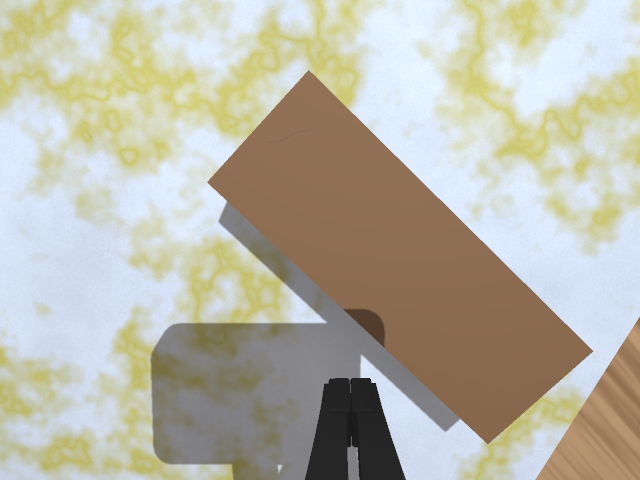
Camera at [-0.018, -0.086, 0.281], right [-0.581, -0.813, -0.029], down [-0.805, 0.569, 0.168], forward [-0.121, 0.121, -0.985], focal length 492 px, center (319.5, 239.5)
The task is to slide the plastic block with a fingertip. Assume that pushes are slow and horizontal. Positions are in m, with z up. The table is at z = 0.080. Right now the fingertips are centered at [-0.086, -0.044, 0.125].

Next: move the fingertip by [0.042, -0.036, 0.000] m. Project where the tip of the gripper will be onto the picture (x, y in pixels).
[367, 235]

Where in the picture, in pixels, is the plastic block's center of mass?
[394, 253]

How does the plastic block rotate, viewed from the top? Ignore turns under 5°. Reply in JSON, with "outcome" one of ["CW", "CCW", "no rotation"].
{"outcome": "CW"}

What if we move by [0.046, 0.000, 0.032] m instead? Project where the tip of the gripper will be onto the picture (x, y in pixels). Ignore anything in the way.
[252, 319]

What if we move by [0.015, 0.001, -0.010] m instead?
[322, 350]

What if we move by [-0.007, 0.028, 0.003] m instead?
[294, 458]
